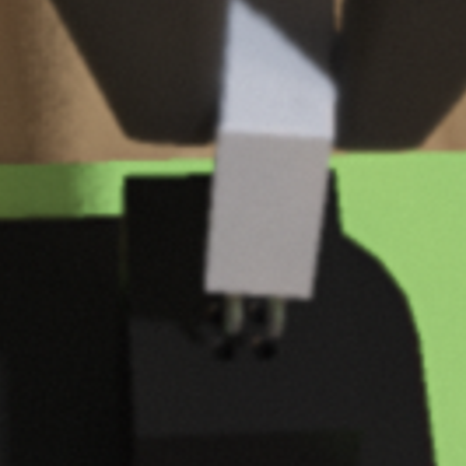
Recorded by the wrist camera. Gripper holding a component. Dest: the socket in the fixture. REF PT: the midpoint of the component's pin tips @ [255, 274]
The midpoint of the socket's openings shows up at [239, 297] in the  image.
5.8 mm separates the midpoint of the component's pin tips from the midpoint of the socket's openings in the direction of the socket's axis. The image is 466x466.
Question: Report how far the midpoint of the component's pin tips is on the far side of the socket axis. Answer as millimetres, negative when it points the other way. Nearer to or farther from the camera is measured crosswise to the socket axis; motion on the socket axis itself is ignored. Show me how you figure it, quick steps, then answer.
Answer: Tip at [255, 274], socket at [239, 297]
Gap along the axis ≈ 5.8 mm
Pushed straight in, it lands at [249, 321]
Its miss has a component of 23.4 px to the near side
Scale that way ≈ 13.56 px/mm
Offset = 23.4 / 13.56 = 1.7 mm
Answer: -1.7
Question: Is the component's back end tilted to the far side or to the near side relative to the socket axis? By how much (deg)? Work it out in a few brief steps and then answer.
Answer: Tip at [255, 274]
20 mm back along its center line: [275, 87]
If it were straight, that would be at [275, 87]
The difference has a component of 0.1 px to the far side
At about 14.54 px/mm, that's 0.1 / 14.54 = 0.0 mm
Its back end leans asin(0.0 / 20) = 0° that way
Answer: 0°
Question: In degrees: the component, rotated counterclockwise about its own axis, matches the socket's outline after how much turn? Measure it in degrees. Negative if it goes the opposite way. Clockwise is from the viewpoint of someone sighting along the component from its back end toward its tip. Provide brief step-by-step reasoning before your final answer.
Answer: Across its tip, its midline runs from [227, 272] to [282, 276]
Matched to the socket, that would run from [227, 275] to [282, 273]
So it's rolled about 7° clockwise
Answer: 7
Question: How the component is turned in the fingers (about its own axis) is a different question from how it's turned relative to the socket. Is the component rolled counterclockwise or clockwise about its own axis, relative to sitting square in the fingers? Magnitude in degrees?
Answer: 3° clockwise
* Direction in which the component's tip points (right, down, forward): [-0.05, 0.61, 0.79]
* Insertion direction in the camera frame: [-0.05, 0.61, 0.79]
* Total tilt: 0°
